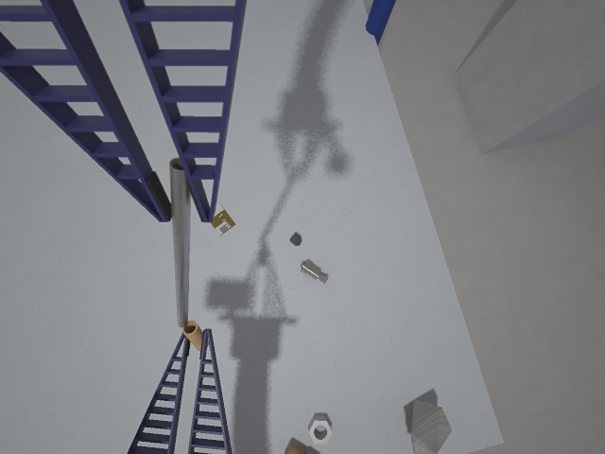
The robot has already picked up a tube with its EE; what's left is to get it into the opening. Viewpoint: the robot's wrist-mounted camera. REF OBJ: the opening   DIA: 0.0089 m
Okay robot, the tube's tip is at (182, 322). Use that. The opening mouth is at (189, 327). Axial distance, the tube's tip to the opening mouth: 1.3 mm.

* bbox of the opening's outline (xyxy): [183, 321, 195, 333]
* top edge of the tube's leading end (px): (184, 317)
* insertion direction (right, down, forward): [0.00, 0.68, 0.74]
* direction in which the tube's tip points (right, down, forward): [-0.29, 0.64, 0.71]
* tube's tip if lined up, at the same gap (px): (189, 327)
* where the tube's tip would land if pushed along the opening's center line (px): (183, 323)
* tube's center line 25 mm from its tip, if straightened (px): (171, 308)

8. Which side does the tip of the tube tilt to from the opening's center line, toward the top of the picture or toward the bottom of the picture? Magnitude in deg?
1° up

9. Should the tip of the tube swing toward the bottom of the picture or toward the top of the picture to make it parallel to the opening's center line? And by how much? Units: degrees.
1° down

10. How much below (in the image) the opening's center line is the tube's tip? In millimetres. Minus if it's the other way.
-3.3

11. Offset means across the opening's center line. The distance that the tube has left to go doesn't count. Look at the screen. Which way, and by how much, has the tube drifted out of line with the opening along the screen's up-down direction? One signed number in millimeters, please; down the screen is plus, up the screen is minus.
-3.3 mm

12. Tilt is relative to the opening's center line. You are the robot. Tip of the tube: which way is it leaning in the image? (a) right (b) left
b
